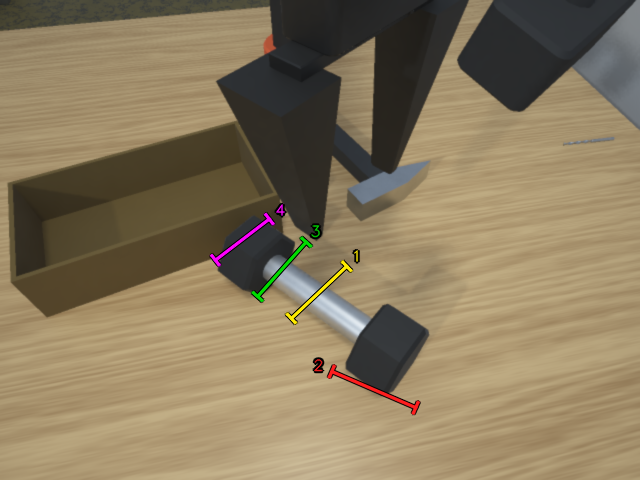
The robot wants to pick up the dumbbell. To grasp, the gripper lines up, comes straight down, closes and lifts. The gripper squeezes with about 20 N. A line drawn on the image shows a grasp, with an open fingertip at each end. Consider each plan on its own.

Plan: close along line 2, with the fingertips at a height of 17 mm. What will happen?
It slips out of the fingers as they lift.

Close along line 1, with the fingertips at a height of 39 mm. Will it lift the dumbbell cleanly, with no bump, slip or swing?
No
